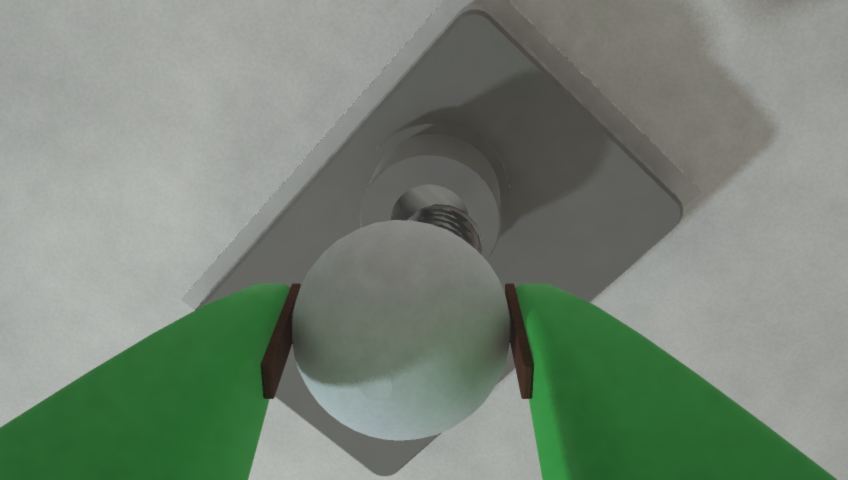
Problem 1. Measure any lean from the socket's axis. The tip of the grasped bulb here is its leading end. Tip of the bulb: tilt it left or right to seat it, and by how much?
Left by 6.8°
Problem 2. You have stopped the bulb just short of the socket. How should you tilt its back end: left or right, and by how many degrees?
Right, 6.8°
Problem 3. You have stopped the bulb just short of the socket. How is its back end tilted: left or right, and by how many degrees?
Left, 6.8°
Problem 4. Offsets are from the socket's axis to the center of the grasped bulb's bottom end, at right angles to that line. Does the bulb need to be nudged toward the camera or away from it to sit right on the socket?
Away from it
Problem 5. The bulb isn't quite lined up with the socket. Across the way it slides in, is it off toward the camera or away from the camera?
toward
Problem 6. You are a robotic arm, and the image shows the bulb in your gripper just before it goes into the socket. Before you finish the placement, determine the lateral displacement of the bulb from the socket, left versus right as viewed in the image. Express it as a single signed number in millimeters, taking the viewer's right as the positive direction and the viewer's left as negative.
+2.7 mm
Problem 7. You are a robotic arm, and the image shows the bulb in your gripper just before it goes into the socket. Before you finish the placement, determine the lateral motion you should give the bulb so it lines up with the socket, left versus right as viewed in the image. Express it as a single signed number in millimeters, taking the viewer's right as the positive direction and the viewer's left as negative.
-2.7 mm
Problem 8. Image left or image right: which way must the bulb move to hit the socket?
Image left
